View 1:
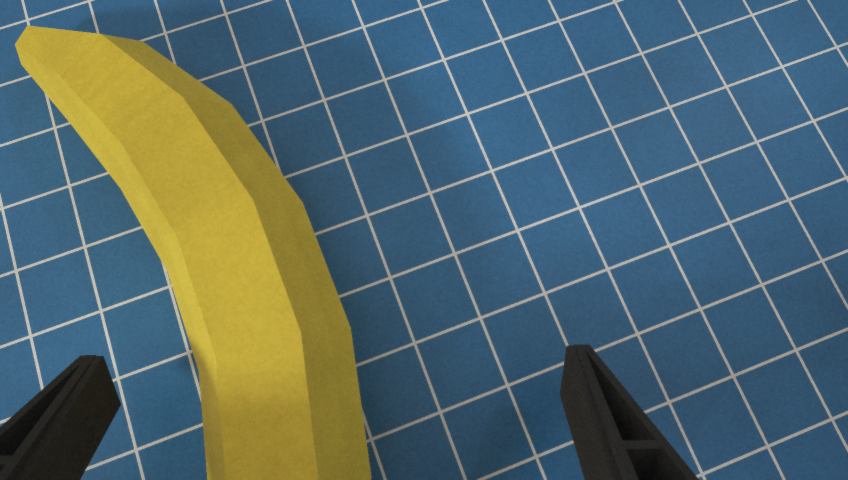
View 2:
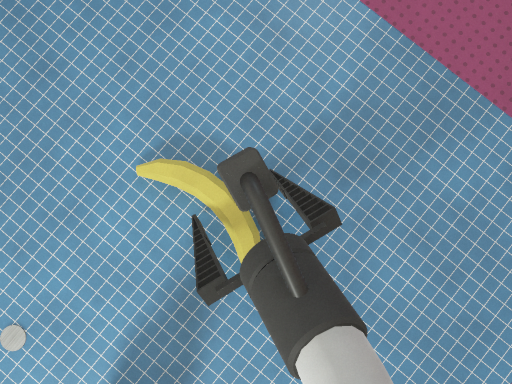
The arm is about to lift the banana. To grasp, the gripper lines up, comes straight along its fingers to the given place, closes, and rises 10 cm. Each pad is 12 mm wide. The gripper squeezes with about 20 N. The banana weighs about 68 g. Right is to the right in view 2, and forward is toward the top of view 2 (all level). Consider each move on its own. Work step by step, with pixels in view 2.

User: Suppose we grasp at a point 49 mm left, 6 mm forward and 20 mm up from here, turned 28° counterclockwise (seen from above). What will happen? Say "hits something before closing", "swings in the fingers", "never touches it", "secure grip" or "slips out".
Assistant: Open fingertips: (158, 224) and (203, 151)
Their height above the table: 32 mm
Way in: clear.
Between the pads: nothing. They close 5 mm to the side of it.
Answer: never touches it

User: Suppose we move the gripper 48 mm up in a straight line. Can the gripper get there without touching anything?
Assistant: Path of the gripper's tip: (233, 196) to (231, 191)
Height above the table: 12 mm to 60 mm
Nothing is in the way.
Answer: Yes

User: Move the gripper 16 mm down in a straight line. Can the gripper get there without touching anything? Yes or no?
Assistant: Path of the gripper's tip: (233, 196) to (234, 197)
Height above the table: 12 mm to -4 mm
After 9 mm, a finger hits the table at (271, 179).
Answer: No

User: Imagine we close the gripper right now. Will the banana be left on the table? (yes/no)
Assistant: Open fingertips: (197, 217) and (268, 175)
Their height above the table: 12 mm
Way in: clear.
The fingers overlap it by 24 mm from their tips.
Width at the pads: 30 mm
Once gripped, the pads press on it about 15° from head-on.
Weight: about 68 g
Center of mass: (214, 204)
The pads can hold that.
Answer: no

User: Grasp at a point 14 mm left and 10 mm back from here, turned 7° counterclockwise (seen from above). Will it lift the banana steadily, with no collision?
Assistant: Open fingertips: (186, 232) and (251, 180)
Their height above the table: 12 mm
Way in: clear.
The fingers overlap it by 23 mm from their tips.
Width at the pads: 28 mm
Once gripped, the pads press on it head-on.
Weight: about 68 g
Center of mass: (214, 204)
The pads can hold that.
Answer: Yes.

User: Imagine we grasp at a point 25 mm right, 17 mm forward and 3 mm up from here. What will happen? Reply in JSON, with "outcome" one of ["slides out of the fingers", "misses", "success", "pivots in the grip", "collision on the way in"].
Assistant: Open fingertips: (222, 200) and (293, 157)
Their height above the table: 15 mm
Way in: a finger hits the banana at (230, 215).
Answer: {"outcome": "collision on the way in"}
